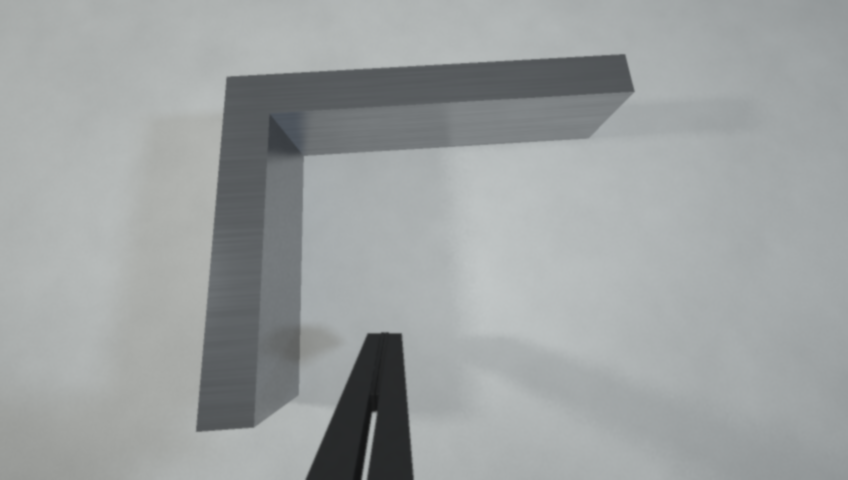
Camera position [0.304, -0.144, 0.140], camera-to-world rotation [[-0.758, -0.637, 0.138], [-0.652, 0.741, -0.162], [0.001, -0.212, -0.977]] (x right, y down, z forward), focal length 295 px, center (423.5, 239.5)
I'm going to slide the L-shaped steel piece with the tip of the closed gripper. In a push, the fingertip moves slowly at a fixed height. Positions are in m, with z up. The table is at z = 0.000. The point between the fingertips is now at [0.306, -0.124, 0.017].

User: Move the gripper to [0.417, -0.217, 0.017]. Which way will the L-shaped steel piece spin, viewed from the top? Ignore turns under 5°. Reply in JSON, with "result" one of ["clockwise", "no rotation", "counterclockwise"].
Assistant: {"result": "no rotation"}

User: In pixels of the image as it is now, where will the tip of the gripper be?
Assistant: [347, 40]

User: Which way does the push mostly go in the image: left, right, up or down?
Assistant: up

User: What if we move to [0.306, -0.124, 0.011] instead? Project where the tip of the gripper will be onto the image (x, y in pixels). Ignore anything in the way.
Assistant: [387, 338]
